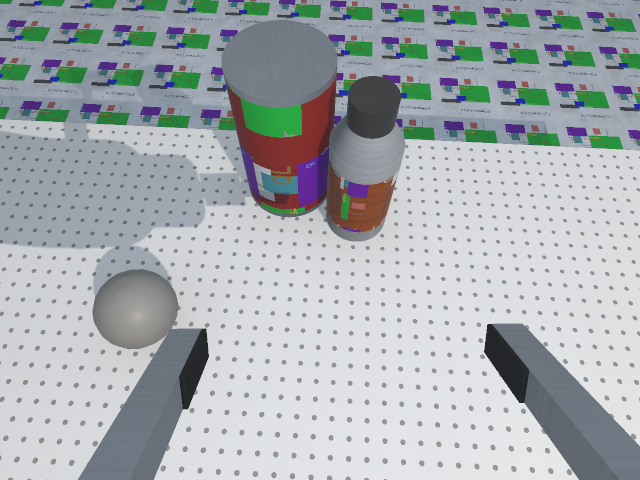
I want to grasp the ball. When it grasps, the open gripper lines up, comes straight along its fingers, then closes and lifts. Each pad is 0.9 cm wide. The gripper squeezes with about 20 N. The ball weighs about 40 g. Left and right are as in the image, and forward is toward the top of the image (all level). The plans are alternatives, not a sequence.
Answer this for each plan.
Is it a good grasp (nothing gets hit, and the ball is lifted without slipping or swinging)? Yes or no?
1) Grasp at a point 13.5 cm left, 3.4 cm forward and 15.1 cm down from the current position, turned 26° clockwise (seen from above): No
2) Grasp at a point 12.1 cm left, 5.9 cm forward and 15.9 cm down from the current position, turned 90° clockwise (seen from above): Yes
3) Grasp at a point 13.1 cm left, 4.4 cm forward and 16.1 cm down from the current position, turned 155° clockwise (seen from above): Yes
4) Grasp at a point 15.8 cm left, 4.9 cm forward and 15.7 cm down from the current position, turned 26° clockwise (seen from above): No
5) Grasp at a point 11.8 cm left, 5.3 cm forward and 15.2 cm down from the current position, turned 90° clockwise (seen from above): Yes
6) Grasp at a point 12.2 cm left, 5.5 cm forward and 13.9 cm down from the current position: Yes
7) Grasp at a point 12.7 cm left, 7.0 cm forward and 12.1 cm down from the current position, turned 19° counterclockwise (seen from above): No
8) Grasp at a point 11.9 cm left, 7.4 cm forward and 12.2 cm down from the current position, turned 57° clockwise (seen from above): No
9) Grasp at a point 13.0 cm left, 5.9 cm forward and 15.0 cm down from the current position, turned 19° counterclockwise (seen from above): Yes
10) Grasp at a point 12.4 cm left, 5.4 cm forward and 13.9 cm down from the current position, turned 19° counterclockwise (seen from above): Yes
